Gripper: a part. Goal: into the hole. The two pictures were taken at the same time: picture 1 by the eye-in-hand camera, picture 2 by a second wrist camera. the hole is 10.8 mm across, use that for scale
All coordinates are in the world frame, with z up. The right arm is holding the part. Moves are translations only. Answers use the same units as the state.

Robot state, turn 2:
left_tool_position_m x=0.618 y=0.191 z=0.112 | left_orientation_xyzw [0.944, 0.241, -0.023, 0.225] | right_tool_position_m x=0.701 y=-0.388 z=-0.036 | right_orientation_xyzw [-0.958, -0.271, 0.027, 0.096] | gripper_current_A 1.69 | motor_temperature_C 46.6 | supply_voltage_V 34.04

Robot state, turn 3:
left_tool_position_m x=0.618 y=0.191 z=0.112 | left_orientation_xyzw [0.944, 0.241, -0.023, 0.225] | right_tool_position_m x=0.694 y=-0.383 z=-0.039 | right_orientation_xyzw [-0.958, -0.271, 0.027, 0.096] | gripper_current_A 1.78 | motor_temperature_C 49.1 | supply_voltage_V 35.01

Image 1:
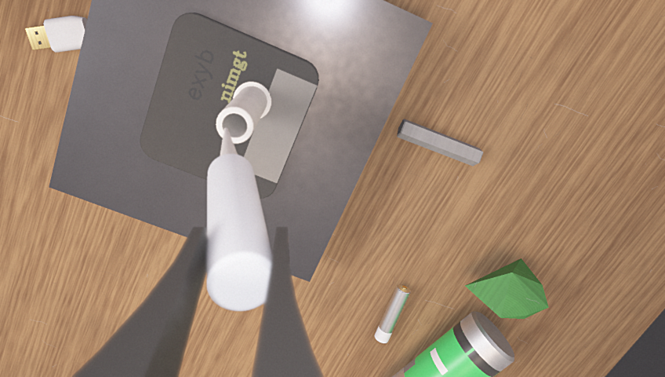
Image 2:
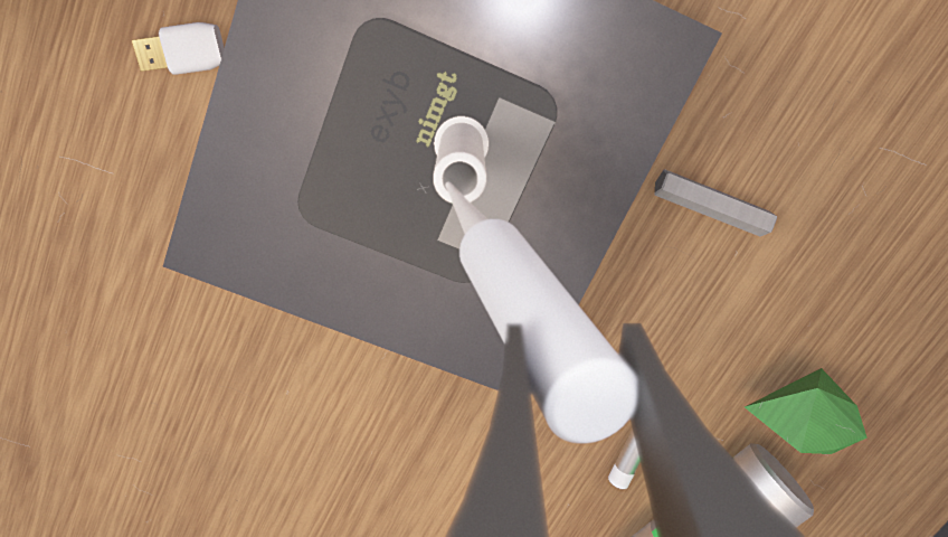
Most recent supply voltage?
35.01 V
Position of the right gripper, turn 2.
x=0.701 y=-0.388 z=-0.036
